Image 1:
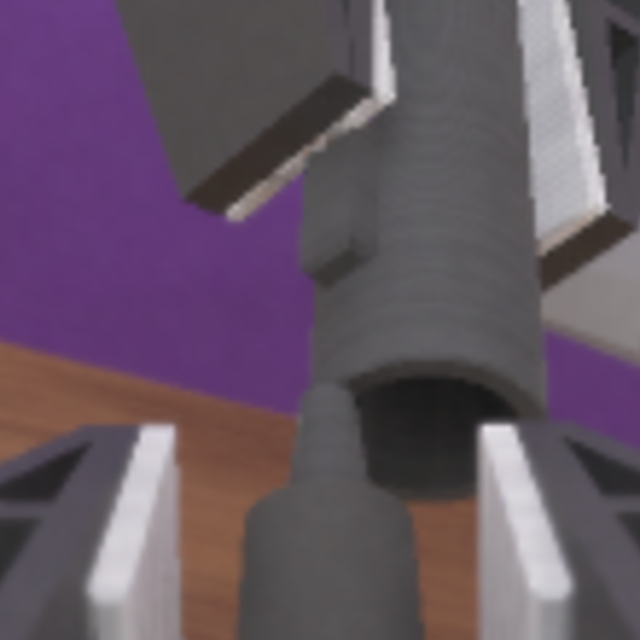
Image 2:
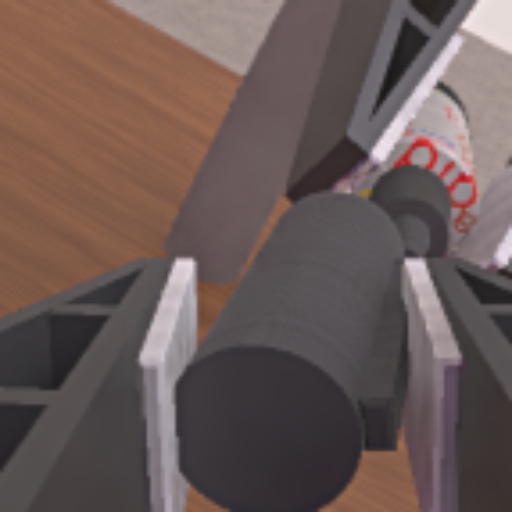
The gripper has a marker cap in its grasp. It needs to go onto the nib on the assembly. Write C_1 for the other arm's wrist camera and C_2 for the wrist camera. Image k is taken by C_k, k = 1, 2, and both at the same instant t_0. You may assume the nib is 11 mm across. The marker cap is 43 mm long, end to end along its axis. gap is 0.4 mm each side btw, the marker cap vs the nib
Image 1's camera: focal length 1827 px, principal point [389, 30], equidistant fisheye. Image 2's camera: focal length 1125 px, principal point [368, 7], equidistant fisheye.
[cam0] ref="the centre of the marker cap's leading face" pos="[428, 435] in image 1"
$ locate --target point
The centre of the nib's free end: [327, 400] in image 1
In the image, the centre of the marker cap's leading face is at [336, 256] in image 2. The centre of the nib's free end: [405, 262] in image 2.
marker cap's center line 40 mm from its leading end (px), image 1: [424, 36]
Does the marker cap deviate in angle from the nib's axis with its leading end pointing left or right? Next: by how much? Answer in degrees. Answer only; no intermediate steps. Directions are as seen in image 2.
right, 3°
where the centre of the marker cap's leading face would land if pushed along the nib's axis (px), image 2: [337, 254]
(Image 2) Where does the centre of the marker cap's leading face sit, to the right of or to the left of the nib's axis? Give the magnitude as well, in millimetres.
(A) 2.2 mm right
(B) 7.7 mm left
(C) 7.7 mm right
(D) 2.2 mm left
B
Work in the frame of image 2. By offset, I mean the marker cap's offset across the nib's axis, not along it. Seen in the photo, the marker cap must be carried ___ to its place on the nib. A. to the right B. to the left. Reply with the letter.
A
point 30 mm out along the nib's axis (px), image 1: [325, 72]
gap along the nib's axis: 0.5 mm
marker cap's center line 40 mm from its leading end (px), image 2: [269, 417]
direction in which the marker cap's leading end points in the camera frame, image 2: [0.10, -0.11, 0.99]
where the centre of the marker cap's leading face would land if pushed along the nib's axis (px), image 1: [429, 441]
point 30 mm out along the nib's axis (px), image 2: [397, 375]
